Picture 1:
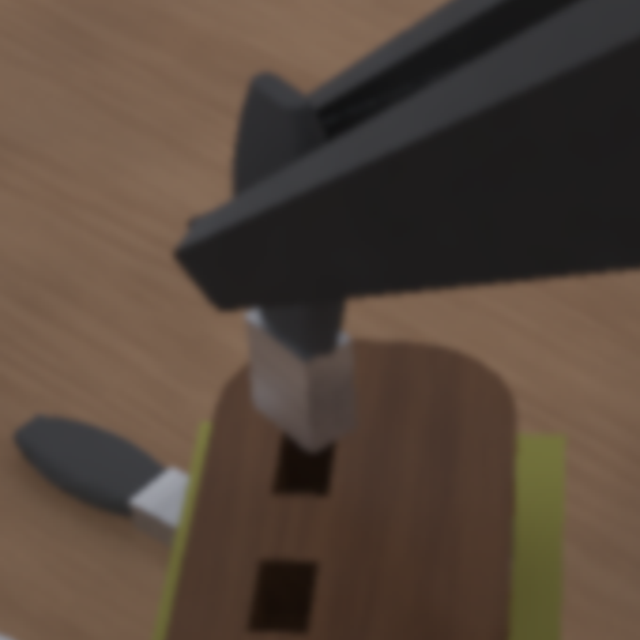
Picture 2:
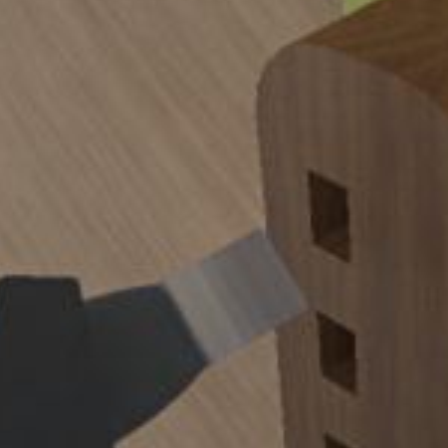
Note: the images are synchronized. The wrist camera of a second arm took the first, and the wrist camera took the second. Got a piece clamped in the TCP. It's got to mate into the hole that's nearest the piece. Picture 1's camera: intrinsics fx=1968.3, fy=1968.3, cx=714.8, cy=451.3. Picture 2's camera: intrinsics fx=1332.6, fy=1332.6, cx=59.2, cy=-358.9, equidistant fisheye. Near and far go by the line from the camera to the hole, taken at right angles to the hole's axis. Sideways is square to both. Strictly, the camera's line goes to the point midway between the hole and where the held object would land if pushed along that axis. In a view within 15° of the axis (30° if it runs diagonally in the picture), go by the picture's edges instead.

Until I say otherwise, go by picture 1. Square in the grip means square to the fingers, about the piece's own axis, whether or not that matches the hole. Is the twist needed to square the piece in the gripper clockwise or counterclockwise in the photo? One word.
counterclockwise

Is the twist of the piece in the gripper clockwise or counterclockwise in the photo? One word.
clockwise

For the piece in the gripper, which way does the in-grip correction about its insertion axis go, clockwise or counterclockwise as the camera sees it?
counterclockwise

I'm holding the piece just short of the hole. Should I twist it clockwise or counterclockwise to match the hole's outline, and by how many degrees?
Clockwise, 43.8 degrees.

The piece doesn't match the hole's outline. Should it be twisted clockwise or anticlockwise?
clockwise

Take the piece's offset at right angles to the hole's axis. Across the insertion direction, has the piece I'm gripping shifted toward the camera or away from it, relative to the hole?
It has shifted toward the camera.

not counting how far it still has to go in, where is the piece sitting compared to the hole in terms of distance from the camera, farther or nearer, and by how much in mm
nearer, 1.8 mm
